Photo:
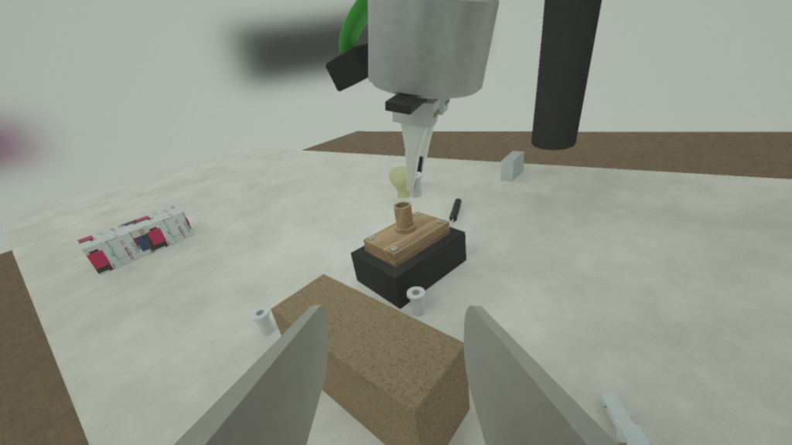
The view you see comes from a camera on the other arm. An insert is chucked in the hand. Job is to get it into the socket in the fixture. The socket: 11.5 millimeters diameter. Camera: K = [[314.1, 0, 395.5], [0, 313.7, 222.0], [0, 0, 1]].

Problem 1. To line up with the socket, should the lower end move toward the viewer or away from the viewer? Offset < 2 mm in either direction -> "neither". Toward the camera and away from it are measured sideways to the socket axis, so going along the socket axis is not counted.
toward
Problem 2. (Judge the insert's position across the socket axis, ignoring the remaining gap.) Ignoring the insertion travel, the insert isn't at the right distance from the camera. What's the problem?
It's too far from the camera.
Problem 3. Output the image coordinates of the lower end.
(416, 195)
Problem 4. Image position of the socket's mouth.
(402, 204)
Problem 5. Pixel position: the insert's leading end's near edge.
(416, 197)
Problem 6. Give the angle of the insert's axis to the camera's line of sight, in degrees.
63
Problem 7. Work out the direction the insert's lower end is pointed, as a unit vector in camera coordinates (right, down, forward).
[0.11, 0.84, 0.53]
